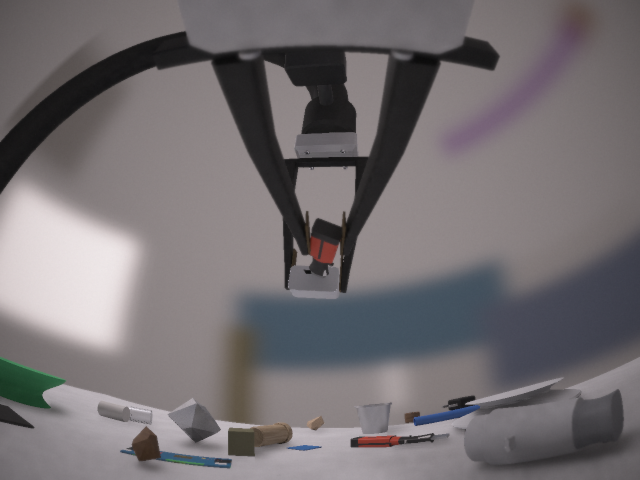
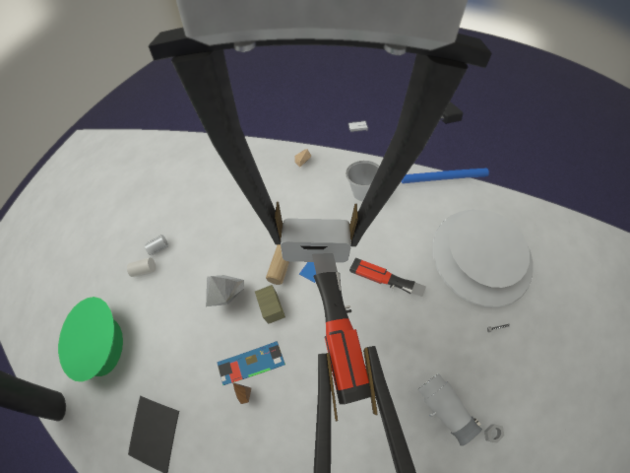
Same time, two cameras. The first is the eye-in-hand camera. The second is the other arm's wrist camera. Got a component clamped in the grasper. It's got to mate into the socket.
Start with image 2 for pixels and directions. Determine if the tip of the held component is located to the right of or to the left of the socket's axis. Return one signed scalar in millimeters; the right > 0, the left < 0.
5
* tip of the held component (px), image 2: (322, 254)
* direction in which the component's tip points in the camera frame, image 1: [-0.07, 0.41, 0.91]
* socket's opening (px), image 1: (312, 272)
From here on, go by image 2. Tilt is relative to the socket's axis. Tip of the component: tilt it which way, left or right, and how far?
13° to the right
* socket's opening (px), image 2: (313, 247)
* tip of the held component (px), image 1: (317, 275)
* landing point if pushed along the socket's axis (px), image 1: (318, 276)
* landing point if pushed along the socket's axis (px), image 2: (322, 251)
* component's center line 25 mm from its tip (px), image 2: (331, 297)
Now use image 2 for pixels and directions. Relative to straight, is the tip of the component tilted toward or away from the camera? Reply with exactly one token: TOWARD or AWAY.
TOWARD
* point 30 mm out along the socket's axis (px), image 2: (312, 298)
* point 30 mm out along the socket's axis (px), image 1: (305, 253)
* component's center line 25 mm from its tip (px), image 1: (320, 264)
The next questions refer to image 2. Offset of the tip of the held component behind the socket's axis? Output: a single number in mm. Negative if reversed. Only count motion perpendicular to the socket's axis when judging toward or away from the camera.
3
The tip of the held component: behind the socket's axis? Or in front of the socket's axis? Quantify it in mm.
behind, 3 mm
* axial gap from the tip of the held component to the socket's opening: 2 mm
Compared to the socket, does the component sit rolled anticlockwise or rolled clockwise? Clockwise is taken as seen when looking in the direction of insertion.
clockwise
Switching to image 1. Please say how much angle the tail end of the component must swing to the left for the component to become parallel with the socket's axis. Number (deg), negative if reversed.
9
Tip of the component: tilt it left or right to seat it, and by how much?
Right by 9°
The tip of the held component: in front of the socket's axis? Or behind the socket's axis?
in front
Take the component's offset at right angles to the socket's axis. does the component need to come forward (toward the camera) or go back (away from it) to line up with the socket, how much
back, 5 mm
